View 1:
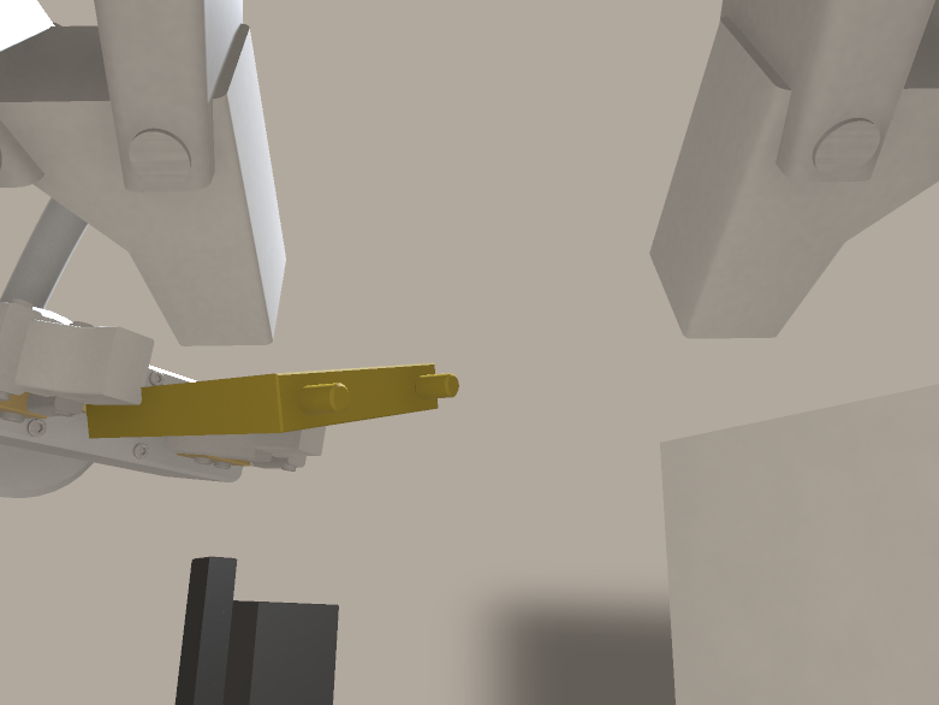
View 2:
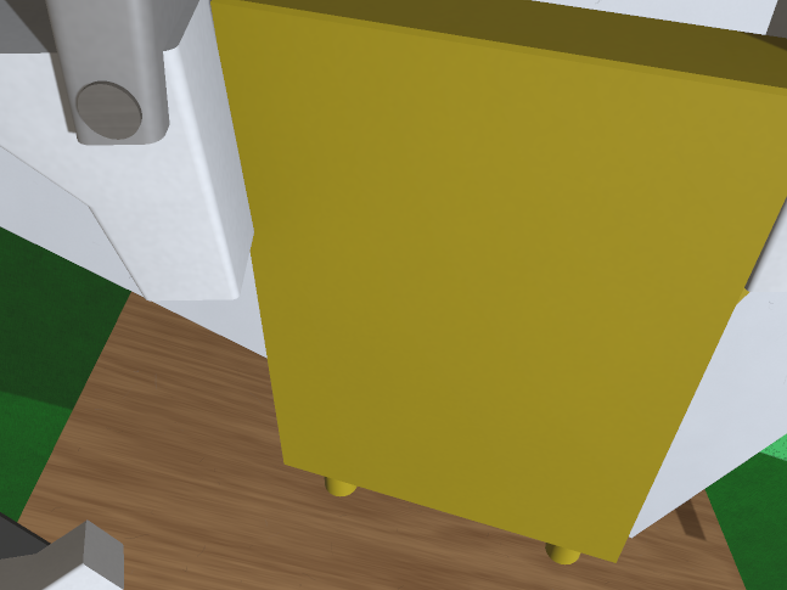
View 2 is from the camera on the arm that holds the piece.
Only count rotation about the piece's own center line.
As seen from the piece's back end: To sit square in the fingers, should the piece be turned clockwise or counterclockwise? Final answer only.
counterclockwise
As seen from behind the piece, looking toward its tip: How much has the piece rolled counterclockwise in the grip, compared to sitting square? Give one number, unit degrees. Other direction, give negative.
-18.7
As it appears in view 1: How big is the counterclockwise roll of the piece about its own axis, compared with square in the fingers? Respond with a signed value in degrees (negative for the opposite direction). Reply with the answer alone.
18.7
